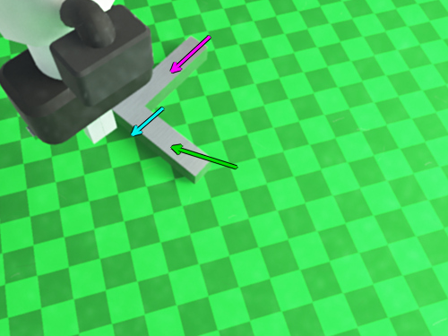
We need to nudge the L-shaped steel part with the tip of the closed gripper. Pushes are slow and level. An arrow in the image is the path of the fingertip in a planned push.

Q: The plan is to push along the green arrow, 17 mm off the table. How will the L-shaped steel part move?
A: It slides, and turns clockwise by about 20° (seen from above).
